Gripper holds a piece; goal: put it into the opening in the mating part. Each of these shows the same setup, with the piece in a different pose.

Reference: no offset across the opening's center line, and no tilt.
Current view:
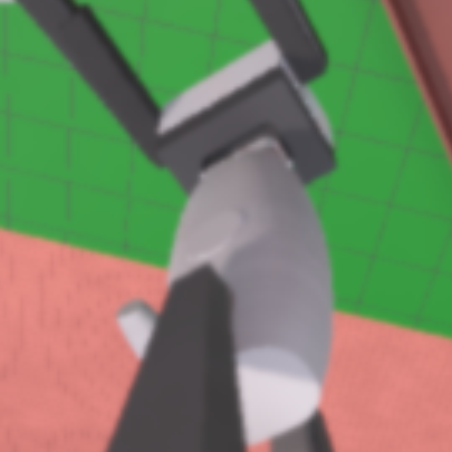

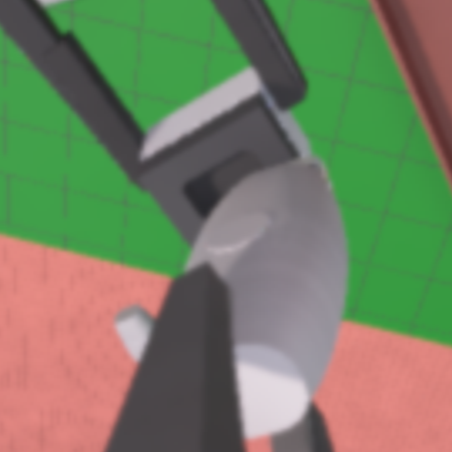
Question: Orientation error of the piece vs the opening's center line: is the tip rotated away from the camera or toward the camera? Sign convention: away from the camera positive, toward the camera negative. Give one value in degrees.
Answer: 3
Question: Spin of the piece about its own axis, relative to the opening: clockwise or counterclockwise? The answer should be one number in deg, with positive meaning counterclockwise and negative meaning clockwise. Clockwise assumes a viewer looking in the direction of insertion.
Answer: -9

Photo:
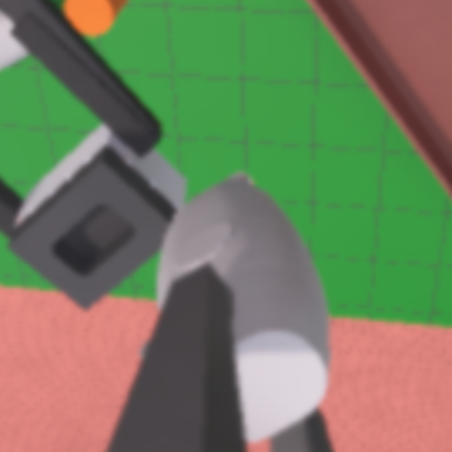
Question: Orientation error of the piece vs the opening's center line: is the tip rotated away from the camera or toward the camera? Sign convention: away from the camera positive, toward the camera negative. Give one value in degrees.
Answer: 9
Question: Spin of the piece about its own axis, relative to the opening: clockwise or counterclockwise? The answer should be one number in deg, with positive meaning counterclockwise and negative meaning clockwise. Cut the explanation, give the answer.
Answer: -10

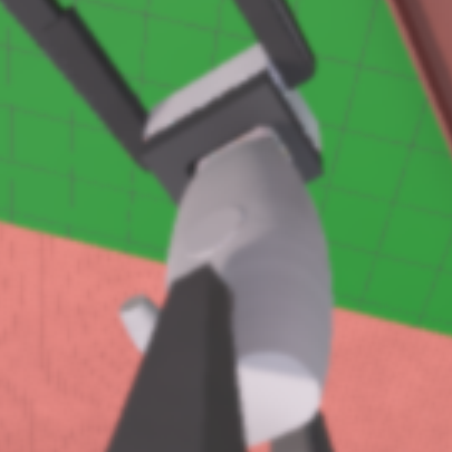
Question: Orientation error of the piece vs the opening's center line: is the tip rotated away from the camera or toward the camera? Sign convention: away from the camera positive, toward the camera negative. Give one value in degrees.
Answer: -2
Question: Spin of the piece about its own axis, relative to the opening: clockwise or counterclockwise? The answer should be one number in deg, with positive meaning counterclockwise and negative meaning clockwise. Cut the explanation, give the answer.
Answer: 0

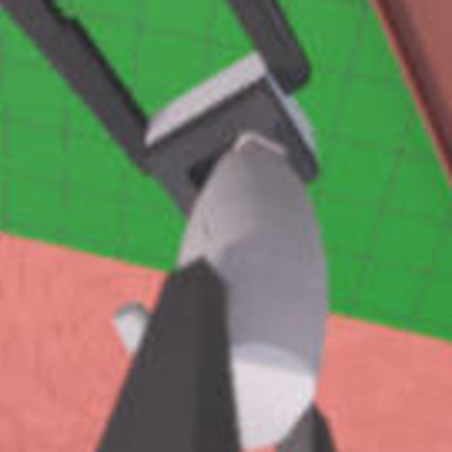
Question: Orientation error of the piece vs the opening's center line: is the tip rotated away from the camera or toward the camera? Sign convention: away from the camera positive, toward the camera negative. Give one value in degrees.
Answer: 0
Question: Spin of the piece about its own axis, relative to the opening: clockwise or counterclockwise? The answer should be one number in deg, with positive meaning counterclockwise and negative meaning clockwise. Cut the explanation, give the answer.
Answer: 30

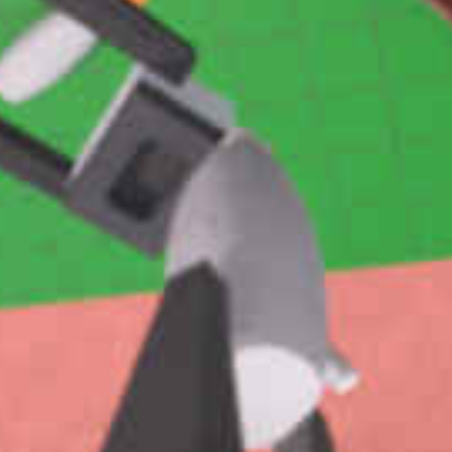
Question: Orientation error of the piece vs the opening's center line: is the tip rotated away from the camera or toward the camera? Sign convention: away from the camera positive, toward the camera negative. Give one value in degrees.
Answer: -1
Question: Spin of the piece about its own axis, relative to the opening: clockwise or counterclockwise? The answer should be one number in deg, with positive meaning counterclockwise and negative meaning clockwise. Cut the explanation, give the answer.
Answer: -4

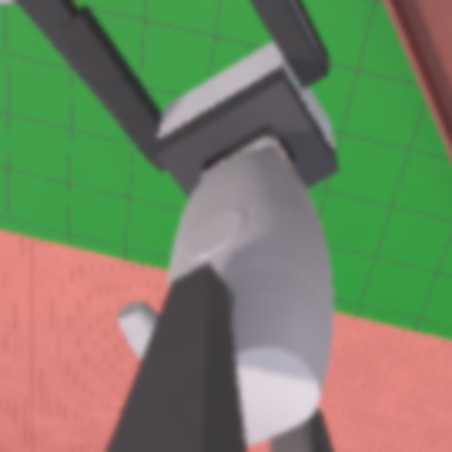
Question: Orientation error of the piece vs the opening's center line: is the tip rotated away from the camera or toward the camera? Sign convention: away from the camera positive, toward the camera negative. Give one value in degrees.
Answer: 0
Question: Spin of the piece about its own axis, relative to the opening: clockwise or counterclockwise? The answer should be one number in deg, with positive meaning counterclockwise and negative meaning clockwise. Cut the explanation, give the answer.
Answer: 0

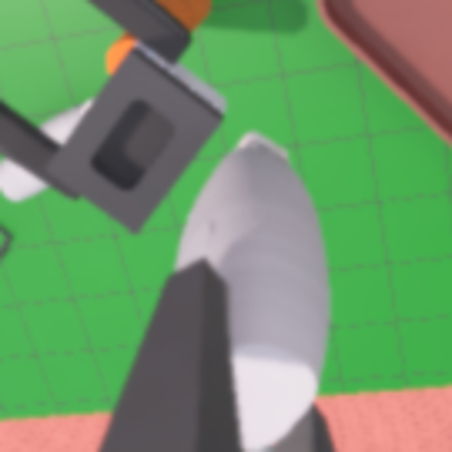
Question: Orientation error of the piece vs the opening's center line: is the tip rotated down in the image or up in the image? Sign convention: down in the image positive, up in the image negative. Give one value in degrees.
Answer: -12
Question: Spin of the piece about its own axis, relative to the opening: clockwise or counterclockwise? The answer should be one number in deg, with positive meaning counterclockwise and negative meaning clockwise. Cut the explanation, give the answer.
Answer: 4
